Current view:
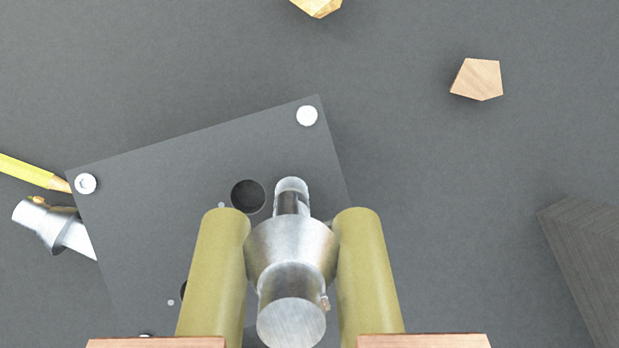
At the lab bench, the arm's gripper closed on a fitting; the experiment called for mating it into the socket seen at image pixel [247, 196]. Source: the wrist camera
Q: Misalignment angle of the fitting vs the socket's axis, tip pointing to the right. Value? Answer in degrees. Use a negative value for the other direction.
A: 1

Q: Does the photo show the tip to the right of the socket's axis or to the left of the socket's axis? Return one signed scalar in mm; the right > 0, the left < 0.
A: 13.8

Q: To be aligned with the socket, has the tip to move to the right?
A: No

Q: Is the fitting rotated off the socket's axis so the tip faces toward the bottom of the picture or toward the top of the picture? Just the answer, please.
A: Up

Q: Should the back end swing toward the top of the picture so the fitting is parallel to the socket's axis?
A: Yes

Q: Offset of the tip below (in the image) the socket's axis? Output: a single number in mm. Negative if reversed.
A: -2.6
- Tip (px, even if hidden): [291, 191]
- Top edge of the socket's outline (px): [247, 179]
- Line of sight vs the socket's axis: 10°
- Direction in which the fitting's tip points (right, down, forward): [-0.04, -0.38, 0.93]

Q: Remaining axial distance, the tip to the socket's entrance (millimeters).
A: Hard to tell from nearly end-on: roughly 0 to 14 mm. A side view would settle it.
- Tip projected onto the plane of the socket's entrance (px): [291, 188]
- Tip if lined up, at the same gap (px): [246, 200]
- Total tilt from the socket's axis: 17°
